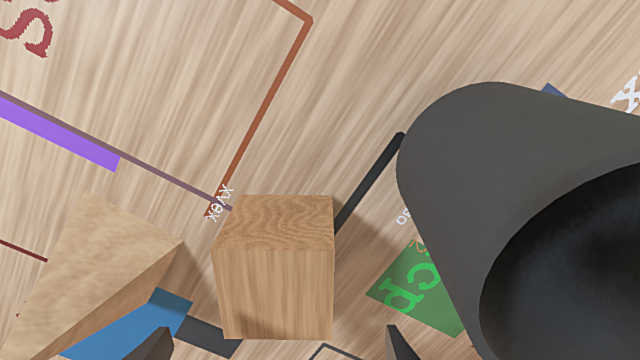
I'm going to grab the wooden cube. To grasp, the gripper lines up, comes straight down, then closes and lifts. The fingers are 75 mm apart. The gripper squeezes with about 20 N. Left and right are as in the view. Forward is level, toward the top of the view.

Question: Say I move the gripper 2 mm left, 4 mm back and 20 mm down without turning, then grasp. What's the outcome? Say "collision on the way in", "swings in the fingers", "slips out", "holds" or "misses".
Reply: misses

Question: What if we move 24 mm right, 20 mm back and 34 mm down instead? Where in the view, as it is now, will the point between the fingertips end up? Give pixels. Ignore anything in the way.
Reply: (340, 304)

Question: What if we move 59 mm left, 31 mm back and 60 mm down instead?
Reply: (189, 282)

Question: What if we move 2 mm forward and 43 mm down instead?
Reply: (289, 255)

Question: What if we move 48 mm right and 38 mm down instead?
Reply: (393, 265)
